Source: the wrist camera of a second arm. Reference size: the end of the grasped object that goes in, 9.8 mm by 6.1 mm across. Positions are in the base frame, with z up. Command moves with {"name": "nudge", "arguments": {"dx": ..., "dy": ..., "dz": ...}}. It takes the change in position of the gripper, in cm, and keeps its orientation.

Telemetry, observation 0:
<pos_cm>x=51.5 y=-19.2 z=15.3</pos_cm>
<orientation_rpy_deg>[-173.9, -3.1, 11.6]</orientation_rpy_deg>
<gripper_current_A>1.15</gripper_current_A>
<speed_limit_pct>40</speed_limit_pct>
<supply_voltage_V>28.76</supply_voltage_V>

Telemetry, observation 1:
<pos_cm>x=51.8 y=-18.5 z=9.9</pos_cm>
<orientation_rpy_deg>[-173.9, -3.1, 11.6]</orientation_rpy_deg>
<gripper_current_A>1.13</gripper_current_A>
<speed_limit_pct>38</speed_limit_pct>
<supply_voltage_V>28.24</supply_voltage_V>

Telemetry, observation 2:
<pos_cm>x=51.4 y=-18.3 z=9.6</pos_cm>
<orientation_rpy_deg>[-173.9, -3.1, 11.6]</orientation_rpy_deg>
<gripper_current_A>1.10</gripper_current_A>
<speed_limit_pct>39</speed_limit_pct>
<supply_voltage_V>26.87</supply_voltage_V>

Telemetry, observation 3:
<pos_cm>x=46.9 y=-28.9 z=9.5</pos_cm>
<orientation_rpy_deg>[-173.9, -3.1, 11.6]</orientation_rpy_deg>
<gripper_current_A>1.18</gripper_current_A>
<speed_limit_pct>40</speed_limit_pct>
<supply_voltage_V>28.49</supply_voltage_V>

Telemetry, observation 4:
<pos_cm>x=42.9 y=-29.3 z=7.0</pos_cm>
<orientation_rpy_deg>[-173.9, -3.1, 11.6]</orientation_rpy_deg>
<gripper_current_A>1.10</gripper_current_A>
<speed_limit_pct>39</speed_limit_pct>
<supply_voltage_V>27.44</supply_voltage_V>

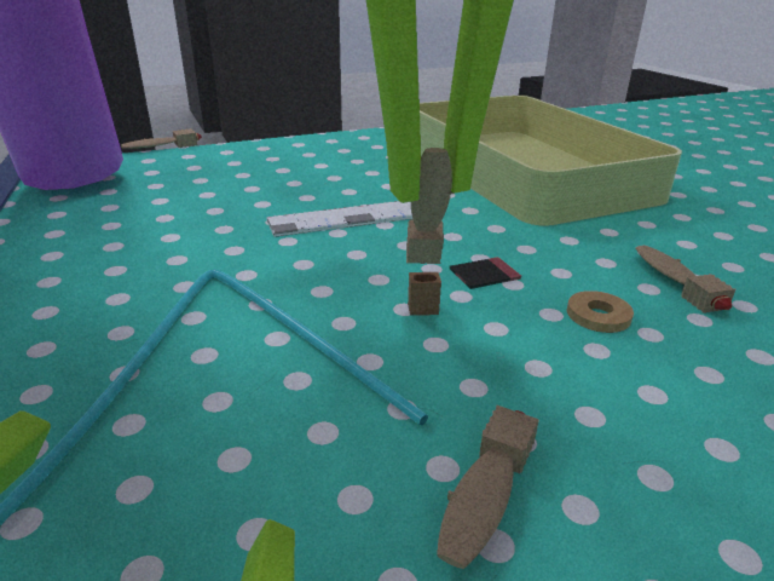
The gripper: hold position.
{"name": "nudge", "arguments": {"dx": 0.0, "dy": 0.0, "dz": 0.0}}

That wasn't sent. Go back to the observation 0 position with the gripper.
{"name": "nudge", "arguments": {"dx": 8.6, "dy": 10.1, "dz": 8.3}}
